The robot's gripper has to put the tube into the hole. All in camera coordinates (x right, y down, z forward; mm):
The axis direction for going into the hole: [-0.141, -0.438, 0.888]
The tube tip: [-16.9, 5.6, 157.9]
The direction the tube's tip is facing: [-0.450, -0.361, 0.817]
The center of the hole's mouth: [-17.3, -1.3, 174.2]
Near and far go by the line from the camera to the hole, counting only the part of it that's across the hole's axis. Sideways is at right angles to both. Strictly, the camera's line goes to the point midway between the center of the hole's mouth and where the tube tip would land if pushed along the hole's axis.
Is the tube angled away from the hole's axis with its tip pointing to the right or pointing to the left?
Left
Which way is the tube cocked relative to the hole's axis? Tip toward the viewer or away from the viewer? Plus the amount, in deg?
1° away
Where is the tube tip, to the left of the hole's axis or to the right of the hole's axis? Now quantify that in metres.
0.0020 m left
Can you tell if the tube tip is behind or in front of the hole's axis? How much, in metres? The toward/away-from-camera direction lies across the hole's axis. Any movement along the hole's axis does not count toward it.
0.0011 m in front
